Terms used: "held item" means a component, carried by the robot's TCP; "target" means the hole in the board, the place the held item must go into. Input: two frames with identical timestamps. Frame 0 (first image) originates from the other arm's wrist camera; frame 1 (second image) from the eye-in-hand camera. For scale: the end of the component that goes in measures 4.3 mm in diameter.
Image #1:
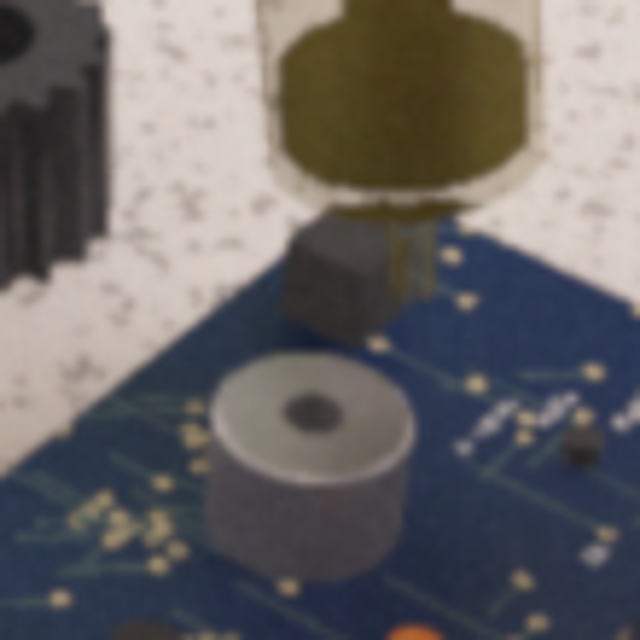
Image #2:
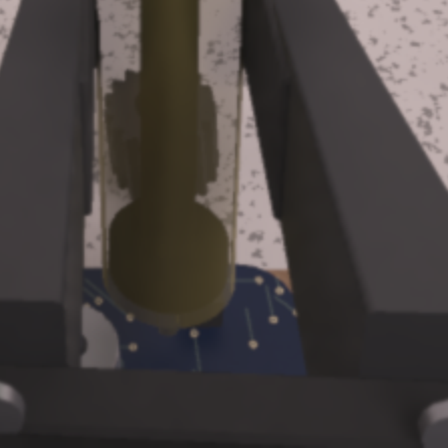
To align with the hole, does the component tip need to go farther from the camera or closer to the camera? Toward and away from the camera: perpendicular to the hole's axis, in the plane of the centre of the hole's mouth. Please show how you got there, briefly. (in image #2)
Image #2: tip at (167, 327), hole at (73, 344)
Image #1: tip at (413, 290), hole at (314, 413)
Let g be the gap along the axis, d the offset away from image #2's camera, and s the offset to the right in image #2
s ≈ 15.6 mm
In image #2 it looks 2.1 mm out along the axis: 0.49 g + 0.87 d - 0.07 s = 2.1
In image #1 it looks 10.5 mm out along the axis: 0.77 g + 0.37 d + 0.52 s = 10.5
Solving: g = 1.8 mm, d = 2.6 mm
Final answer: Closer
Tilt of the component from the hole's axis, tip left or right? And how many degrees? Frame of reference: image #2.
1° right
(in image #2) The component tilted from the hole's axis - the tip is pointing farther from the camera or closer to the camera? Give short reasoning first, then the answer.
If it were straight, the component would be seen about 30° from end-on
It's seen about 41° from end-on
Its rear end leans 41 - 30 = 11° farther from the camera, so its tip points closer to the camera
Final answer: Closer
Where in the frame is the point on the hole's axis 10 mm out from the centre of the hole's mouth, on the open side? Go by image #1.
(326, 308)
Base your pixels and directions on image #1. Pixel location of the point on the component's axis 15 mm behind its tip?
(404, 121)
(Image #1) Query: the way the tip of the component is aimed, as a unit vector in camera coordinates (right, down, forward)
[0.06, 0.84, 0.53]
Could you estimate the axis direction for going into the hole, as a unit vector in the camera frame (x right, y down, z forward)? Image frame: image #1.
[-0.10, 0.78, 0.62]
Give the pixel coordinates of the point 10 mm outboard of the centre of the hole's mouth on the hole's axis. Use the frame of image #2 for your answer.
(71, 311)
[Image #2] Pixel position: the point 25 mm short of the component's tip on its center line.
(168, 213)
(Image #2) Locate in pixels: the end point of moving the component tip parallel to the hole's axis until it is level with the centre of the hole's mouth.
(167, 333)
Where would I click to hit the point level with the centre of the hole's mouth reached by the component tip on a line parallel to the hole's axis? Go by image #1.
(411, 307)
